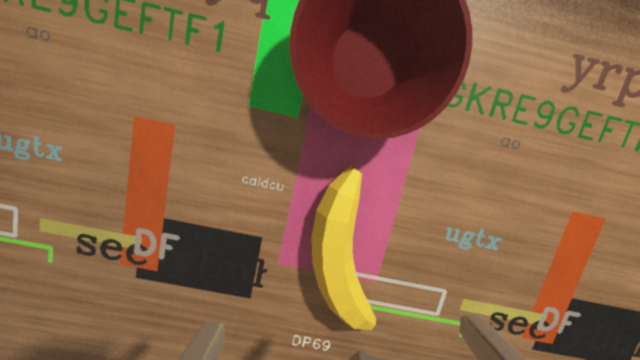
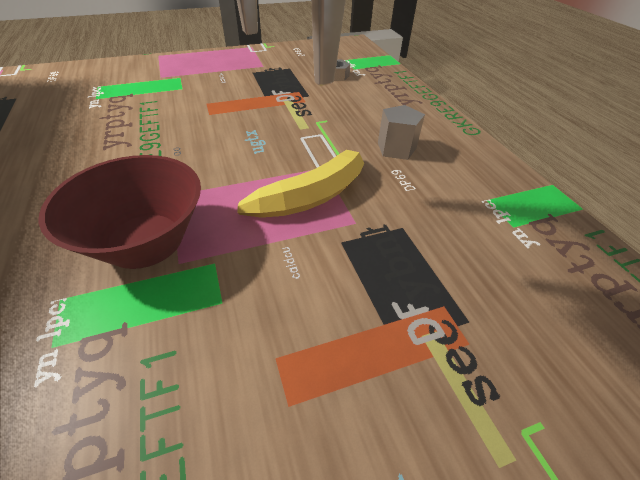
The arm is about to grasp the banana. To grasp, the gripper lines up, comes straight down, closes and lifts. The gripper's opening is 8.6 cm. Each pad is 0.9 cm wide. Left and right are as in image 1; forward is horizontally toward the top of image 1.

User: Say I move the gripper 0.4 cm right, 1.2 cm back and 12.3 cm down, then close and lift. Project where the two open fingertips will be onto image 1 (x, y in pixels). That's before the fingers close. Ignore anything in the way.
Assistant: (277, 234) and (386, 231)

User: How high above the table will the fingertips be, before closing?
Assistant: 0.7 cm

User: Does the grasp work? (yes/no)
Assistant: yes

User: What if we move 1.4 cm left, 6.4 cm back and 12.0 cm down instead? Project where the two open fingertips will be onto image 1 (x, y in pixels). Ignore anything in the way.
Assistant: (255, 295) and (362, 292)

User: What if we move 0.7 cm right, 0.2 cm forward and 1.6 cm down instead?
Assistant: (252, 299) and (458, 294)
